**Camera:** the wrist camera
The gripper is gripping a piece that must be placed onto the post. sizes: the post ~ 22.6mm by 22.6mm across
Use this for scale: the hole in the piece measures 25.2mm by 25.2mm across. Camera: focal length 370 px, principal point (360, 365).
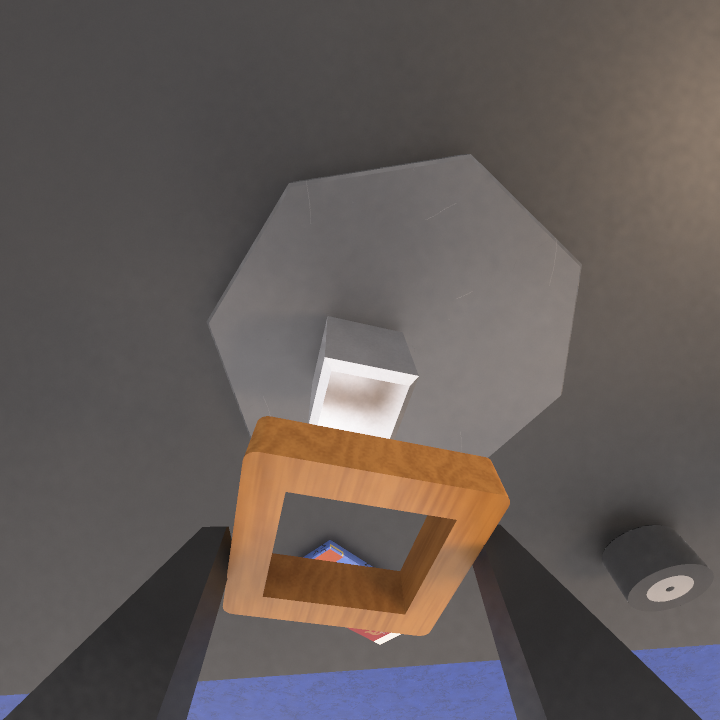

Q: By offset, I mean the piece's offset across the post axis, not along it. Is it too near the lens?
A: No
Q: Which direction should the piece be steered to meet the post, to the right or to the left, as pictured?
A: It should be steered to the right.
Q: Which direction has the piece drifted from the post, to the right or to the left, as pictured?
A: It has drifted to the left.
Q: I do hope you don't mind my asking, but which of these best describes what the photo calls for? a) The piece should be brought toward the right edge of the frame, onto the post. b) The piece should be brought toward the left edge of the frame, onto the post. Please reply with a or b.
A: a
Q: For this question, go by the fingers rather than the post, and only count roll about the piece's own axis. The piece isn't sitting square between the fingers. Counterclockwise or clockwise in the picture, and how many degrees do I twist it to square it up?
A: Counterclockwise, 14°
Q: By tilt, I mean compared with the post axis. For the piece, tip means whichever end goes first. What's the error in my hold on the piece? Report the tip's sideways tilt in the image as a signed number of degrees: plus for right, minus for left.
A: 2°
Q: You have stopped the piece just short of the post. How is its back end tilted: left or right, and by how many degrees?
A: Left, 2°
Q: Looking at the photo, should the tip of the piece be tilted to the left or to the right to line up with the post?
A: To the left.
